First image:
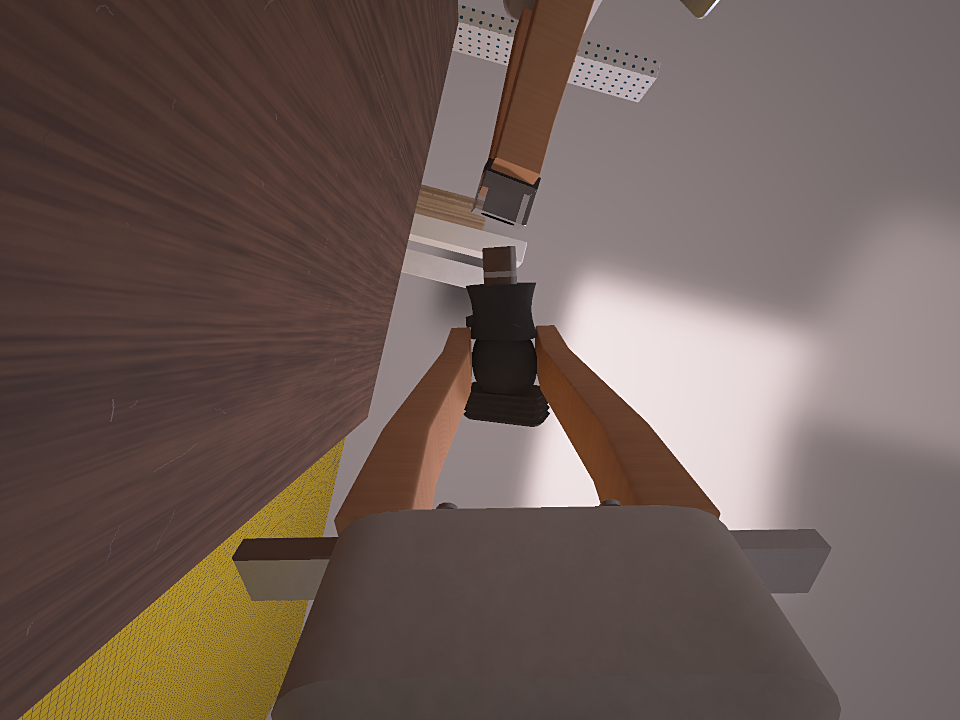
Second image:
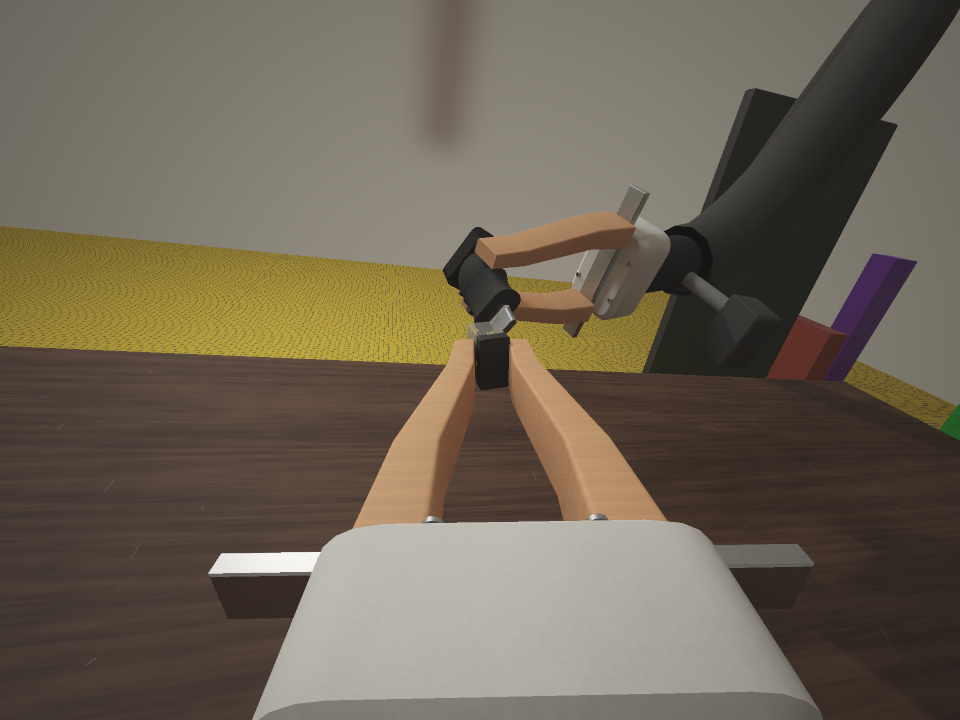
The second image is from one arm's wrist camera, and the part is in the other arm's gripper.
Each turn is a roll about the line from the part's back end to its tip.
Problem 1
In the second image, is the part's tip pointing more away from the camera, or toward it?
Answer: toward
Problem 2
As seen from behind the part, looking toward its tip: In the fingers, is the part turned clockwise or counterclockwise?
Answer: counterclockwise
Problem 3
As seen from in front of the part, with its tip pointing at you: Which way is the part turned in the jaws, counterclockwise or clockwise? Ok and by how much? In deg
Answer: clockwise, 24°
